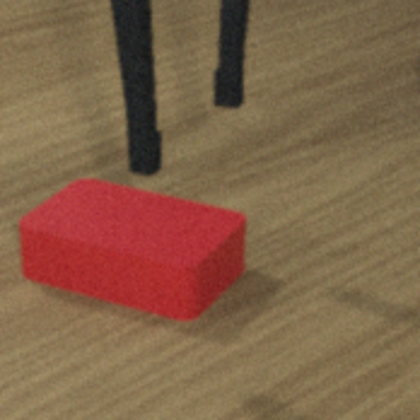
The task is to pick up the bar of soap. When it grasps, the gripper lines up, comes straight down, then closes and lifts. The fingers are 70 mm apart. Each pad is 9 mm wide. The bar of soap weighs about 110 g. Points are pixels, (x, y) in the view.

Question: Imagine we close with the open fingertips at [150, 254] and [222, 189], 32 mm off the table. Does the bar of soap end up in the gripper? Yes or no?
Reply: No
